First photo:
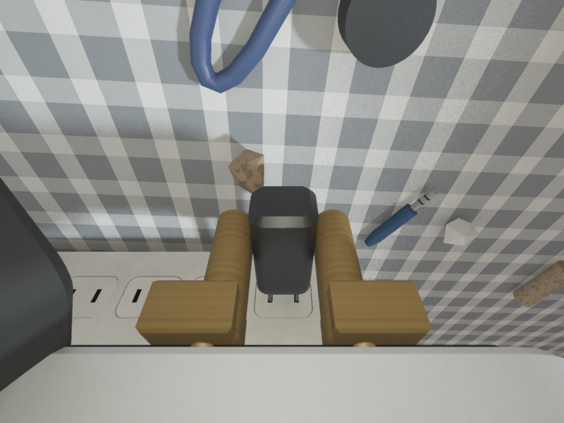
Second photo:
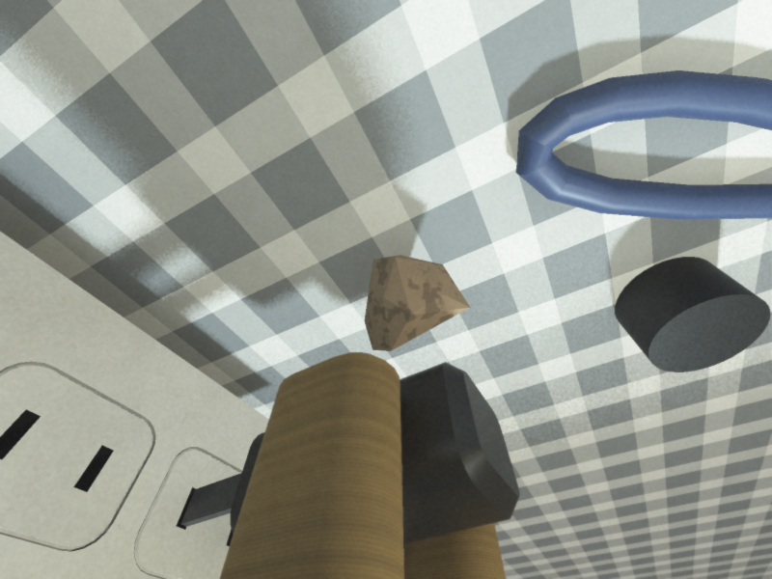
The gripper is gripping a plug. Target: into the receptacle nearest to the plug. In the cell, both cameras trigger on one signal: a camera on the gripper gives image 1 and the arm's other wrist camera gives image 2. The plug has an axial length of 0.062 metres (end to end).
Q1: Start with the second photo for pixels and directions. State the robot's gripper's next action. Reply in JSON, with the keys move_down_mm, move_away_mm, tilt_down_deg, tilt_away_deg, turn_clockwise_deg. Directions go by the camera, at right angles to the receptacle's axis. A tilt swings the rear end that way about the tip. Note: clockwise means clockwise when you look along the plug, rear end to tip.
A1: {"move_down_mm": -0.1, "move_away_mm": -0.1, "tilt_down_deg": 0, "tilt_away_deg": 0, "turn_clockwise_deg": 0}
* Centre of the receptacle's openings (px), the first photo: x=283, y=295
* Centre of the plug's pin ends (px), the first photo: x=283, y=295
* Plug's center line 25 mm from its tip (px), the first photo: x=283, y=265
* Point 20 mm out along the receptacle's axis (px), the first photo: x=283, y=272
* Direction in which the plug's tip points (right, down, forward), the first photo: [0.00, 0.72, 0.69]
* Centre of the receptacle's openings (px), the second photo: x=213, y=518
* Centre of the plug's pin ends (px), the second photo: x=214, y=518
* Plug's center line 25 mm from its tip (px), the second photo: x=308, y=488
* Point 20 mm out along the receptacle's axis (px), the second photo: x=287, y=495
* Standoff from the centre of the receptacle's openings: 0.2 mm
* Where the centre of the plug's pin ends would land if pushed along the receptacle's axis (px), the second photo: x=213, y=518
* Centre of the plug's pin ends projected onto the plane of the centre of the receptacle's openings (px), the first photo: x=283, y=295
